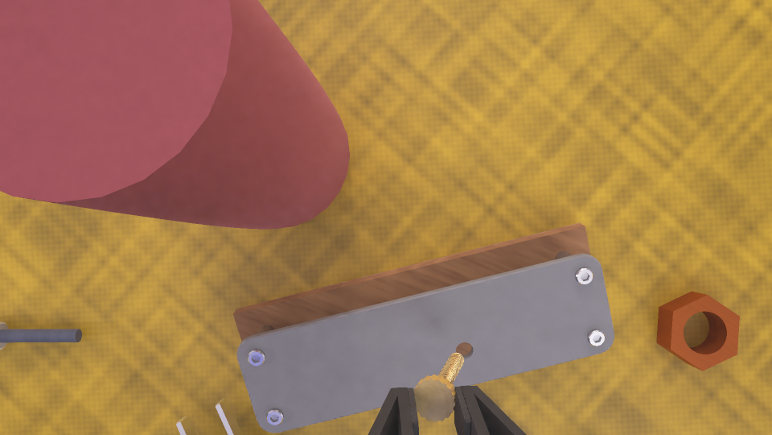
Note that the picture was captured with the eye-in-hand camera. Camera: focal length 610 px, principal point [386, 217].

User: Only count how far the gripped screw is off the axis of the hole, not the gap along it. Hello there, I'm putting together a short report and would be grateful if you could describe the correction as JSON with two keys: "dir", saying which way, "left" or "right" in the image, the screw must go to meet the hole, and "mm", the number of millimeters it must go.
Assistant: {"dir": "right", "mm": 2.8}
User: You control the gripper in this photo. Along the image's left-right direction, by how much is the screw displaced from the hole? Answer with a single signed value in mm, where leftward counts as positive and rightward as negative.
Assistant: +2.8 mm
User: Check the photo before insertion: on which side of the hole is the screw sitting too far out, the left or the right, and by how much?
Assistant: The left, 2.8 mm
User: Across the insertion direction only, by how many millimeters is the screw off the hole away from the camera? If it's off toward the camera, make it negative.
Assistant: -3.2 mm
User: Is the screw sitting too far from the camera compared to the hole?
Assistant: No
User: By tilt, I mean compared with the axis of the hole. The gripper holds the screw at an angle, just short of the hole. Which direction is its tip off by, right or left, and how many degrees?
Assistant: Right, 16 degrees
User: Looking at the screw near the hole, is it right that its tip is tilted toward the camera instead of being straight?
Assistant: No
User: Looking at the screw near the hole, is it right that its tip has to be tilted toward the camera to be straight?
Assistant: Yes
